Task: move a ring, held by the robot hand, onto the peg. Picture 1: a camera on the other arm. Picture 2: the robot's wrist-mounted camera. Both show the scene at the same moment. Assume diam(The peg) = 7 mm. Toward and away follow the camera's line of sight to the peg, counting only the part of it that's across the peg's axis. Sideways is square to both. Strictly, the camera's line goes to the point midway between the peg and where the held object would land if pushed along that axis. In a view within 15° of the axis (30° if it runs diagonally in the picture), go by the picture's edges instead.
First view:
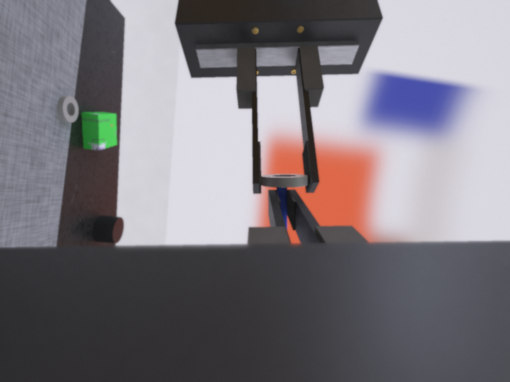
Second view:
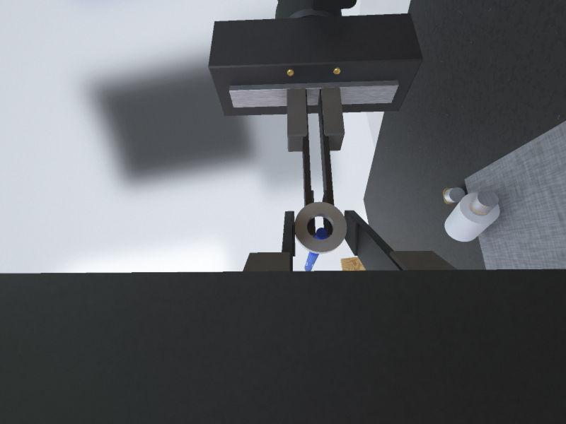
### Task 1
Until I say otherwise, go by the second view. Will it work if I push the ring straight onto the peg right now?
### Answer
Yes. It's lined up and straight, so push it straight on.
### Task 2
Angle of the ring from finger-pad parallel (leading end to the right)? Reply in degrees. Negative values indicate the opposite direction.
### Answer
0
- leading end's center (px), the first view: [284, 184]
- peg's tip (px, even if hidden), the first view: [281, 185]
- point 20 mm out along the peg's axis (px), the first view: [281, 155]
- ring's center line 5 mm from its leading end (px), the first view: [284, 177]
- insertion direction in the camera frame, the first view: [0.02, 0.99, 0.14]
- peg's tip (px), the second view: [321, 232]
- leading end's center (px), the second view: [319, 228]
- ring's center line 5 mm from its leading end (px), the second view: [320, 226]
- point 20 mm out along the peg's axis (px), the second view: [325, 223]
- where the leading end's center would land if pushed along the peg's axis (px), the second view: [319, 229]
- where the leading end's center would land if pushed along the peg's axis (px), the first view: [284, 186]
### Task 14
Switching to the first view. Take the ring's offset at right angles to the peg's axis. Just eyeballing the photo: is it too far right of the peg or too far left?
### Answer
It's too far right.
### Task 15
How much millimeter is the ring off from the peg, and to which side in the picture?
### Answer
1.6 mm to the right
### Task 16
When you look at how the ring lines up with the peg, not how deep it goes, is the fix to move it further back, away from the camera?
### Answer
Yes
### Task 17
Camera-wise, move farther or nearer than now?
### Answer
Farther
